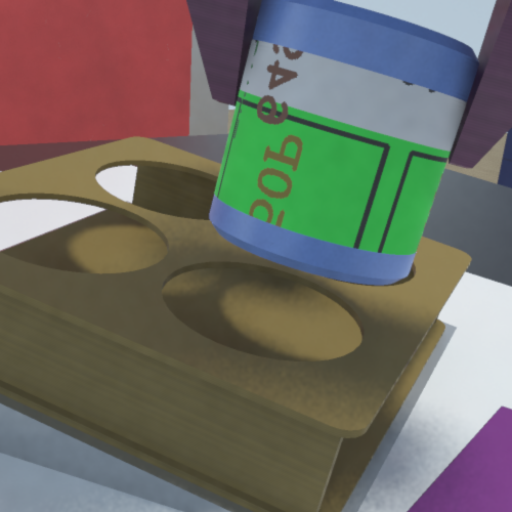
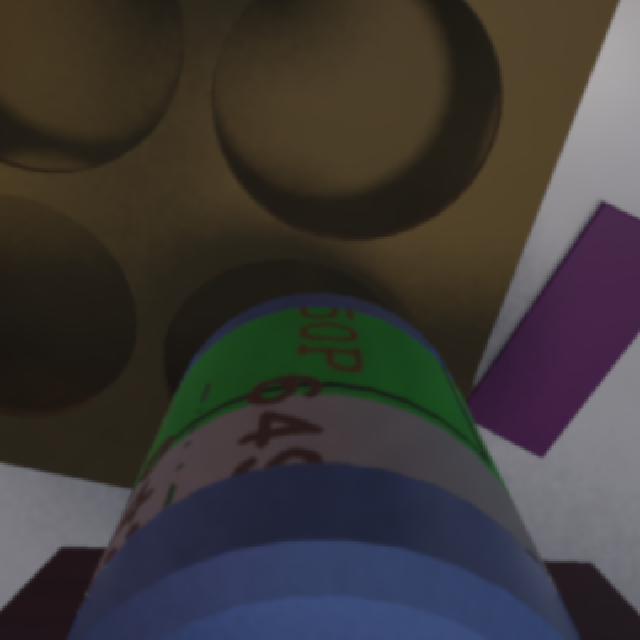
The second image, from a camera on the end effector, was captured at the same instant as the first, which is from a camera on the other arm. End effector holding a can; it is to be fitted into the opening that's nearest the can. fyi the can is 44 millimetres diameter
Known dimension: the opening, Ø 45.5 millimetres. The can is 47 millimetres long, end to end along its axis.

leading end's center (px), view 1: (306, 251)
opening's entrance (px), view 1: (264, 306)
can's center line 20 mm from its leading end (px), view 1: (333, 158)
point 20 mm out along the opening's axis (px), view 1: (285, 222)
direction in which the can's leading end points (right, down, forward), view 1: [-0.27, 0.91, 0.33]
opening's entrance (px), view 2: (285, 372)
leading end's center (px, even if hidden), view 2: (317, 425)
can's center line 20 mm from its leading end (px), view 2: (319, 532)
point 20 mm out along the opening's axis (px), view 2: (277, 466)
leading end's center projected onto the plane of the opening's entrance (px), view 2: (317, 363)
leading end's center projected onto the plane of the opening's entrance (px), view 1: (291, 310)

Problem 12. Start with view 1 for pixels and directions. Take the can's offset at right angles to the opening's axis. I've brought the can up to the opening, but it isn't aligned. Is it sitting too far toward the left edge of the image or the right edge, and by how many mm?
The right edge, 5.9 mm

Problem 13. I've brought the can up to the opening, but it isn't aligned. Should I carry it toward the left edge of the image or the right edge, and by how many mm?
The left edge, 5.9 mm

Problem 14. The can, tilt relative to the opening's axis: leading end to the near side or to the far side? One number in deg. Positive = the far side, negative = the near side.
-10

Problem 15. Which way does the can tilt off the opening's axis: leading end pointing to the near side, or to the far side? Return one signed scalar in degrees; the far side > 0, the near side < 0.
-10

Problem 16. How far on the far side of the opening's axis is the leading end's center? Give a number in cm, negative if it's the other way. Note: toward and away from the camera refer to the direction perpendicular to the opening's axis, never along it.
0.16

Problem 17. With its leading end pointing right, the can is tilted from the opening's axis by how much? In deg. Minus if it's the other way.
-1

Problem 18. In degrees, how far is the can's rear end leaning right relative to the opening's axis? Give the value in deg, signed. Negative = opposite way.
1

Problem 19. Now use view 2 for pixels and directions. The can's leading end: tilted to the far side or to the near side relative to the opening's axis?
far side
